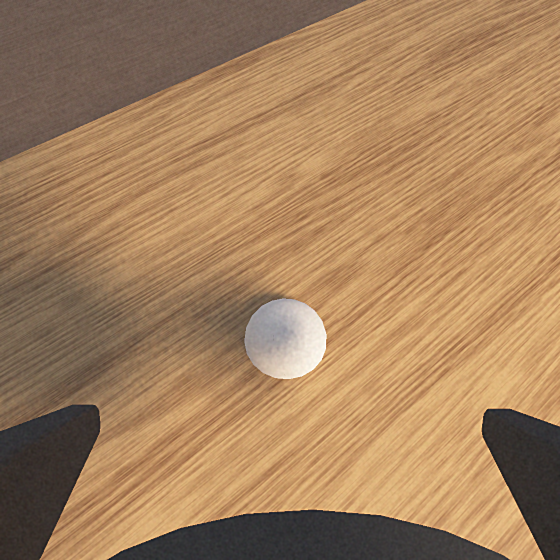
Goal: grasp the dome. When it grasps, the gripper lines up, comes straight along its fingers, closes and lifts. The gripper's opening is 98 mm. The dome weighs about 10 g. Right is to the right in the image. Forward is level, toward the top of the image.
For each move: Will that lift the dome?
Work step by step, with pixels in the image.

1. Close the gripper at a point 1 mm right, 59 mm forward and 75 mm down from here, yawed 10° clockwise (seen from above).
Open fingertips: (189, 315) and (390, 350)
Their height above the table: 9 mm
Way in: clear.
The fingers overlap it by 14 mm from their tips.
Width at the pads: 36 mm
Once gripped, the pads press on it about 25° from head-on.
Weight: about 10 g
Center of mass: (285, 332)
The pads can hold that.
Answer: Yes.
